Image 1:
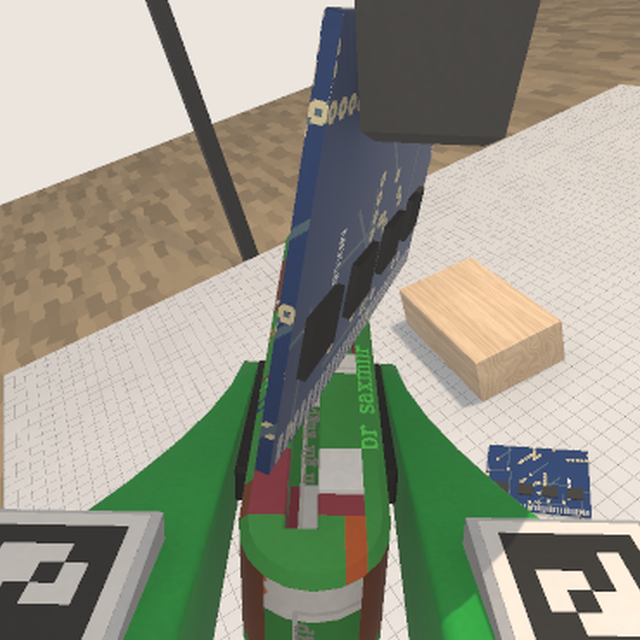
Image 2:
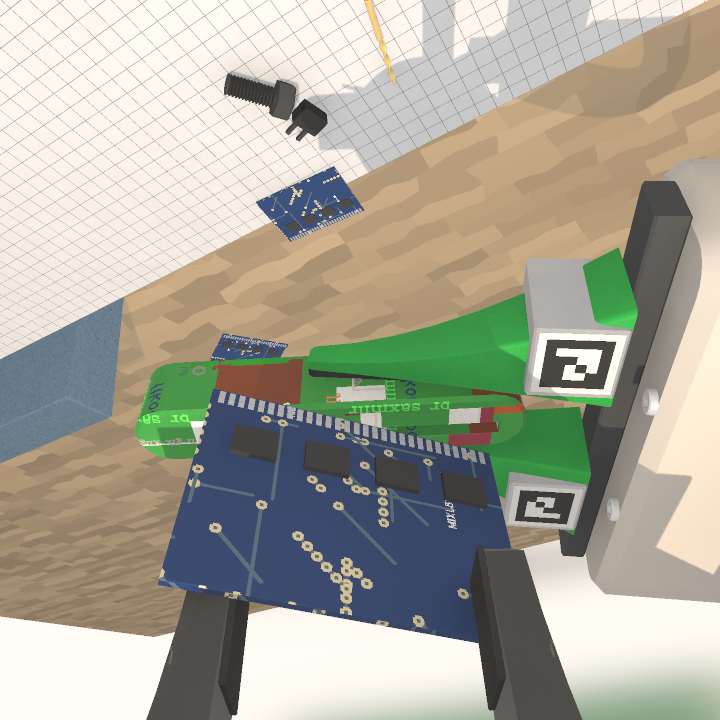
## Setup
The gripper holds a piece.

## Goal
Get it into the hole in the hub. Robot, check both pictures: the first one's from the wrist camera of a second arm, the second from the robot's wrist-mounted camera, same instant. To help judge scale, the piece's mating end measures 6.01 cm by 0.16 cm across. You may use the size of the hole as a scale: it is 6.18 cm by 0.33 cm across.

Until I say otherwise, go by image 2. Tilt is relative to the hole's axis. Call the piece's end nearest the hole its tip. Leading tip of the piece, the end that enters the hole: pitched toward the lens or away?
Away

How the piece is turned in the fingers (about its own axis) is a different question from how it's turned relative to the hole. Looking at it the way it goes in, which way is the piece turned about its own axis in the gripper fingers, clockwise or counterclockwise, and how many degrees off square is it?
18° clockwise

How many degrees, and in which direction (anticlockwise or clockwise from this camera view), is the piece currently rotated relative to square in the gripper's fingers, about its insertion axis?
18°, clockwise

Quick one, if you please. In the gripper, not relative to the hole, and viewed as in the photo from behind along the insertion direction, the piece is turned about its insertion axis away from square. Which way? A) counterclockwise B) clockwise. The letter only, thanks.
B

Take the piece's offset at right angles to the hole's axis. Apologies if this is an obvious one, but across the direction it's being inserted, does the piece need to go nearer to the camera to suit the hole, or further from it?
further

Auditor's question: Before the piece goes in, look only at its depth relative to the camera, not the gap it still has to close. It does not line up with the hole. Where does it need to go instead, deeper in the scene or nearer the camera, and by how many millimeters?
Deeper in the scene, 6 mm

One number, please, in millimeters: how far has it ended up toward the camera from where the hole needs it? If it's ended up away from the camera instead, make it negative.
+6 mm

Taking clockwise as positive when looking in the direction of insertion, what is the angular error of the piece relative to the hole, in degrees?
21°

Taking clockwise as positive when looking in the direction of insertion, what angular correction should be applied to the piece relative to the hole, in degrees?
-21°
